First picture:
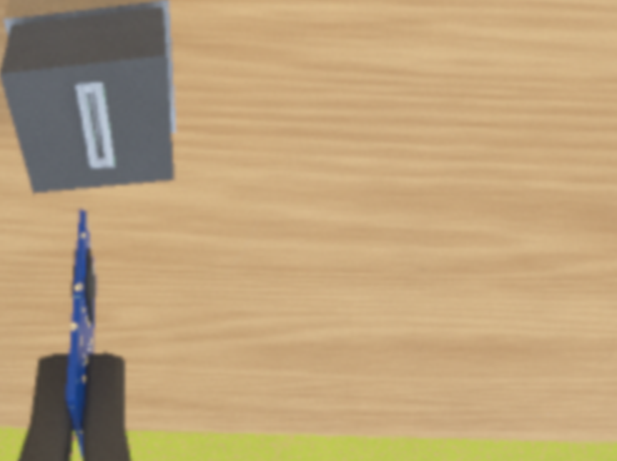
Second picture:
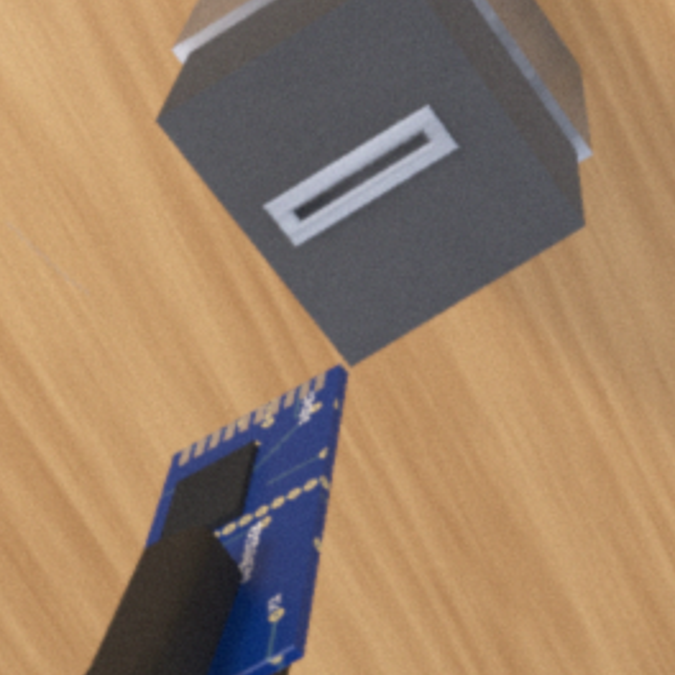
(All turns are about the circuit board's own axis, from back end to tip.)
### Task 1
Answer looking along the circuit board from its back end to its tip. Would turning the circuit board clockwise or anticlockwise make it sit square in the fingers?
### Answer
Clockwise
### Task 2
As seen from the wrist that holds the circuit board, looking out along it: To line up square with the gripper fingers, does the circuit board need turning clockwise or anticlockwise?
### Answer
Clockwise
